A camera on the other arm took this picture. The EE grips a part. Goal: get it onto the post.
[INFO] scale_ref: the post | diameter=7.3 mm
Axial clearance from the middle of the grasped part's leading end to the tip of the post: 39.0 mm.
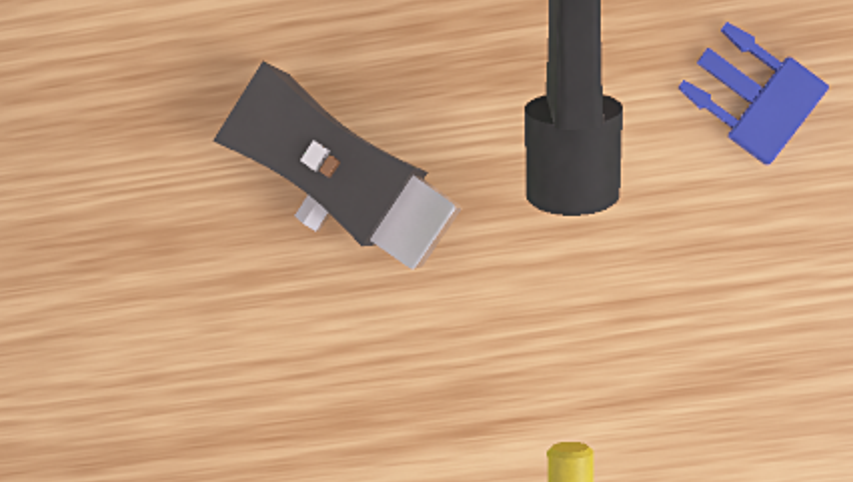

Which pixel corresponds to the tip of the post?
(570, 446)

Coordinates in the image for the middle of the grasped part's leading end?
(572, 196)

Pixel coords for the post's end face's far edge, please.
(570, 441)

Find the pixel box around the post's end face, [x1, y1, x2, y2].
[551, 441, 588, 452]

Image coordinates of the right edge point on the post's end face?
(588, 446)

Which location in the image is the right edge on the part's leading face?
(619, 196)

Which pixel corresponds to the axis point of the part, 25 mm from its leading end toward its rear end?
(574, 24)

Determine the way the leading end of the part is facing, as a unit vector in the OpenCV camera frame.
[0.04, 0.83, 0.55]

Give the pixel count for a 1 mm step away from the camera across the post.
1.9

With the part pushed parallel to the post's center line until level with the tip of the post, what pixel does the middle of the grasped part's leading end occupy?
(574, 448)

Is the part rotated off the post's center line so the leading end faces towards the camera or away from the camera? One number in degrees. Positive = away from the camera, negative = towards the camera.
21

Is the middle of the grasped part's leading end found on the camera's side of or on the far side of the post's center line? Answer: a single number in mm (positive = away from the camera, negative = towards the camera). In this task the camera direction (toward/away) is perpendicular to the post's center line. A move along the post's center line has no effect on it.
-1.1

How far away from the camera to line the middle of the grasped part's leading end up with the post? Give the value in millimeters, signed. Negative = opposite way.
1.1

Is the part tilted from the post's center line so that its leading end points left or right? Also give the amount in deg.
left, 1°

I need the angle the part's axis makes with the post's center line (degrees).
21°
